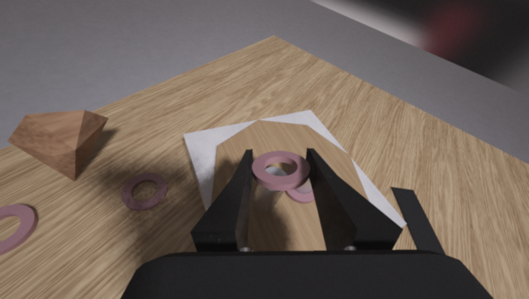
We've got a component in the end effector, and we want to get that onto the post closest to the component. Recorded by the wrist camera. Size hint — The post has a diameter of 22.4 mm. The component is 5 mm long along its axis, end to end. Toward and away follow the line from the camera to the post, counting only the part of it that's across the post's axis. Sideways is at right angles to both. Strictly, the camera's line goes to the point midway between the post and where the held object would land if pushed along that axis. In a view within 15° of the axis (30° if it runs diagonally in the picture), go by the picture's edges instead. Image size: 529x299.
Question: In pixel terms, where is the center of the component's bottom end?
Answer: [280, 171]

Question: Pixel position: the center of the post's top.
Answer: [275, 178]

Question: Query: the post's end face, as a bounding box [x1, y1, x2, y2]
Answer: [261, 166, 288, 191]

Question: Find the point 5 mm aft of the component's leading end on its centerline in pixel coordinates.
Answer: [280, 165]

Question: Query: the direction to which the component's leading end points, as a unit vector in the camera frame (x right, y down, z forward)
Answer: [0.02, 0.86, 0.51]

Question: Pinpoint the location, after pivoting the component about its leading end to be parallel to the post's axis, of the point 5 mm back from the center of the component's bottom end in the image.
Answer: [282, 167]

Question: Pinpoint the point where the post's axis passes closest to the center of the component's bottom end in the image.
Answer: [281, 165]

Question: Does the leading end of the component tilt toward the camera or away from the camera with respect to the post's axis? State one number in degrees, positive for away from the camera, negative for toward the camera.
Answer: -14

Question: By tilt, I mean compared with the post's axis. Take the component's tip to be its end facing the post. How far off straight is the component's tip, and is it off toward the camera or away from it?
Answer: 14°, toward the camera

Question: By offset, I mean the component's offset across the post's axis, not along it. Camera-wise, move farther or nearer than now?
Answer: Farther

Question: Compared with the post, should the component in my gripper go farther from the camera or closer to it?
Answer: It should go farther from the camera.

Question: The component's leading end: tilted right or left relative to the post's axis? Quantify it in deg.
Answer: Right, 20 deg

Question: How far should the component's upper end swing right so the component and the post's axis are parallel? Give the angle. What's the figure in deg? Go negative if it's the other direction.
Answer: +20

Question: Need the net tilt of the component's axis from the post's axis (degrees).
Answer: 24 deg
